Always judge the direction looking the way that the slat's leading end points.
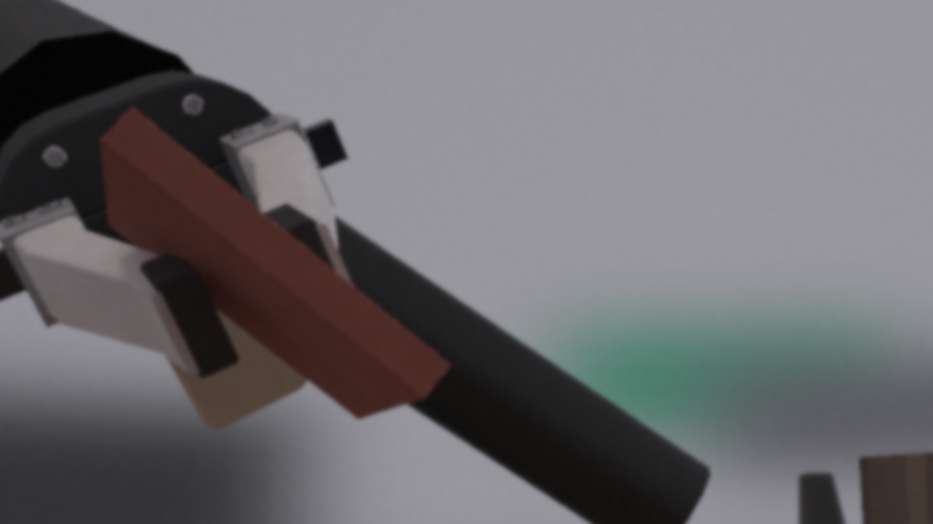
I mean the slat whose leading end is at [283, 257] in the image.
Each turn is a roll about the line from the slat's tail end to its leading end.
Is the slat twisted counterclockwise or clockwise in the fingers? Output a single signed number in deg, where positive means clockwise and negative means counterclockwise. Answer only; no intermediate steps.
25

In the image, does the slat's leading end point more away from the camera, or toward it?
Toward
